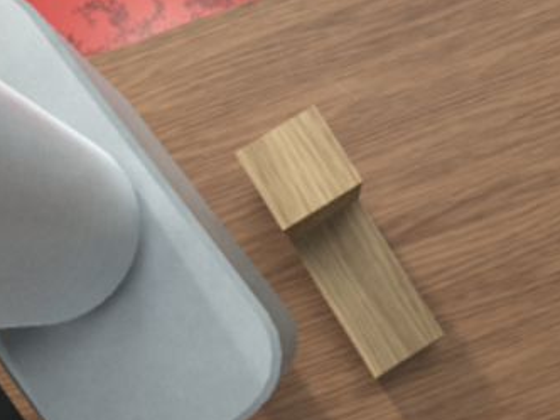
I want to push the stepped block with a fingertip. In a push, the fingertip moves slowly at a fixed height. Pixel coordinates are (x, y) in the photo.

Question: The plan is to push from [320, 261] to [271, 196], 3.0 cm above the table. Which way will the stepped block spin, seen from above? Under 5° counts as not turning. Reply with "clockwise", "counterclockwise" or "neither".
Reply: clockwise
